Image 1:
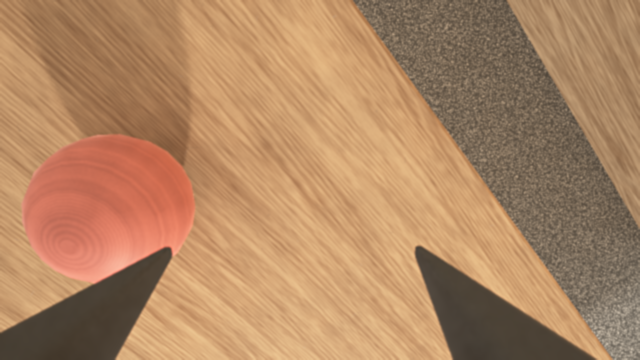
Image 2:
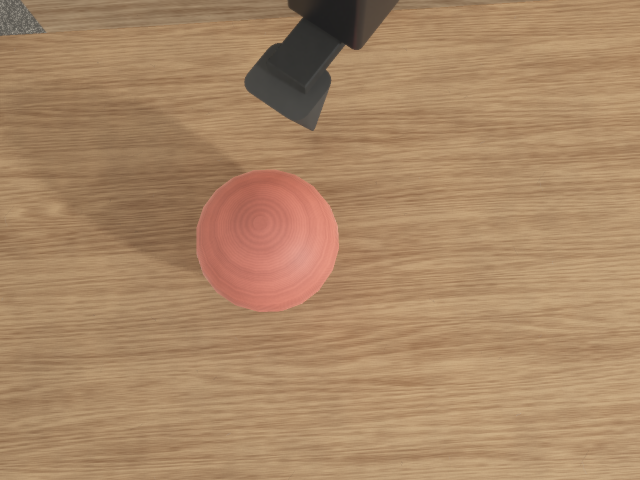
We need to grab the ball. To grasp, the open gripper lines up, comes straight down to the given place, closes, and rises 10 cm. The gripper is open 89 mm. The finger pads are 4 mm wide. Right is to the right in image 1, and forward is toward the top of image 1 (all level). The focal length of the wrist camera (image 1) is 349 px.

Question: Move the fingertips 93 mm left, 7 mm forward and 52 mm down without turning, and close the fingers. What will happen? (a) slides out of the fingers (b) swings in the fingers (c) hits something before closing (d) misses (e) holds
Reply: e

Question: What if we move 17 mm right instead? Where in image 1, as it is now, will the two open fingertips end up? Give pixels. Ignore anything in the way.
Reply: (217, 251) and (460, 250)

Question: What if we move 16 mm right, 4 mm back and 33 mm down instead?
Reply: (235, 219) and (430, 218)

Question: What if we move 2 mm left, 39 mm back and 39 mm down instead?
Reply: (210, 273) and (383, 272)

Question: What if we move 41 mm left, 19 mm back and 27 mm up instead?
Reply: (16, 349) and (300, 348)
